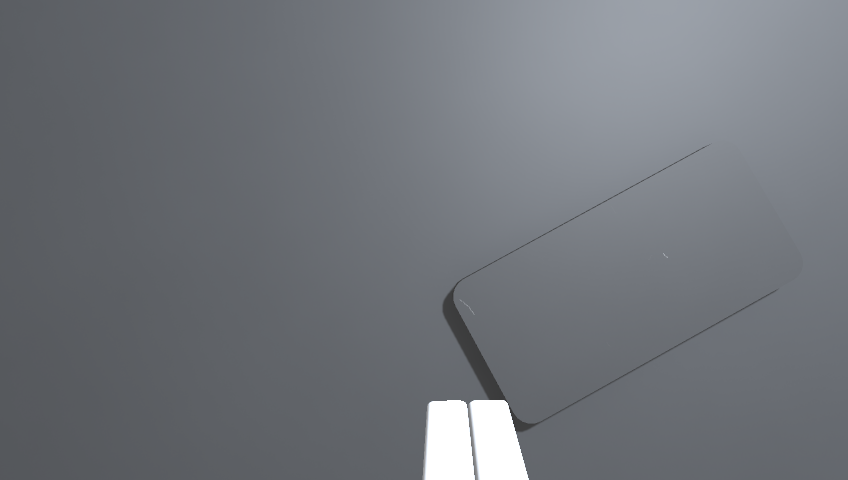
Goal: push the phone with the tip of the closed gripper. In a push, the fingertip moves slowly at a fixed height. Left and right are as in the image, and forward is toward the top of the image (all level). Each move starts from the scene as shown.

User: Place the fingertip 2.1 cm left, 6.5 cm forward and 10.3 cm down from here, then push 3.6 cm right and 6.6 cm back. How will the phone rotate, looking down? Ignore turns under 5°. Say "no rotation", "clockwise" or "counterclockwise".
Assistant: counterclockwise

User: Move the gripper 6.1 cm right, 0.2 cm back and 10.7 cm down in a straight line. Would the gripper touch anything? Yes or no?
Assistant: Yes

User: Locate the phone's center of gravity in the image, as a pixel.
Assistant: (624, 279)
